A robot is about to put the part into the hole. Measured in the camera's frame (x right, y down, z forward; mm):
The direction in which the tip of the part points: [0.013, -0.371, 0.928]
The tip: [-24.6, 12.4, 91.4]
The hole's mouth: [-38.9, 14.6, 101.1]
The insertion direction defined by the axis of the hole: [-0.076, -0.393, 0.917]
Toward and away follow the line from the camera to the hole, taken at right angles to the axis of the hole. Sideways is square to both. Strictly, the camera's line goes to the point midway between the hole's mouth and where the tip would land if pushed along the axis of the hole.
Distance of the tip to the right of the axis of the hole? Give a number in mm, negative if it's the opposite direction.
9.6

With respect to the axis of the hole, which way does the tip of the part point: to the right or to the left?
right

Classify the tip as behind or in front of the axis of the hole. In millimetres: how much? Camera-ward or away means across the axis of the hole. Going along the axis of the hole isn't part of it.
11.4 mm in front
